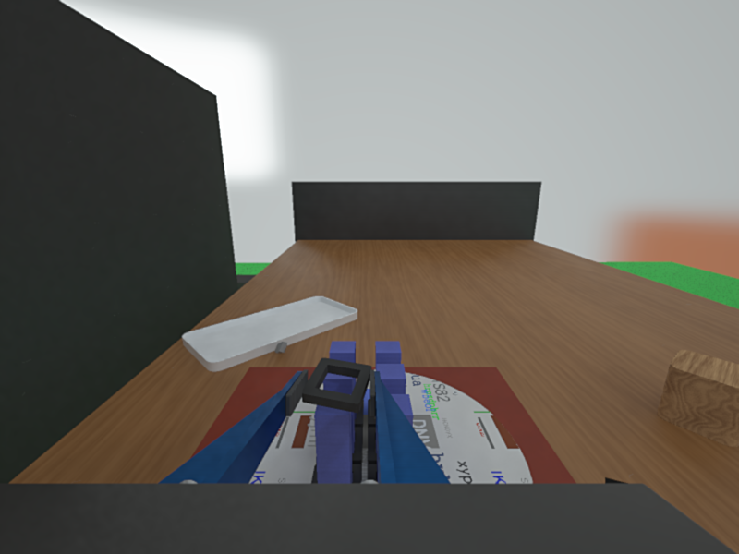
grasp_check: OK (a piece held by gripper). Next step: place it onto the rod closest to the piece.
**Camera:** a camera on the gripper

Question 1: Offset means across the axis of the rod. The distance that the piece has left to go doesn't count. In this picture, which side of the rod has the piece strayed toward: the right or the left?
It has strayed toward the right.

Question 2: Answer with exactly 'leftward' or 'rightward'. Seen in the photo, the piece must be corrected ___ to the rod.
leftward

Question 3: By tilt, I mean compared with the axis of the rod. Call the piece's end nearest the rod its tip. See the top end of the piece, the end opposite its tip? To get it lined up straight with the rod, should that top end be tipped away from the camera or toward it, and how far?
Away from the camera, 8 degrees.

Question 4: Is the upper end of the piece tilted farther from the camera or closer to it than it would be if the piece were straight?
closer

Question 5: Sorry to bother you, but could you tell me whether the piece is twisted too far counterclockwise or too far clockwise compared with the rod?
Clockwise

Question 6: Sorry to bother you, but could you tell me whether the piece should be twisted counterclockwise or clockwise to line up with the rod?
Counterclockwise

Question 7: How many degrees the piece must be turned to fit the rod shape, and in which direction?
13° counterclockwise

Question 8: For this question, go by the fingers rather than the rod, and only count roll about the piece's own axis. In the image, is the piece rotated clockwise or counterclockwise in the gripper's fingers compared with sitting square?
clockwise

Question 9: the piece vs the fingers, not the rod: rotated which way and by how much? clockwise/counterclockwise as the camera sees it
clockwise, 13°
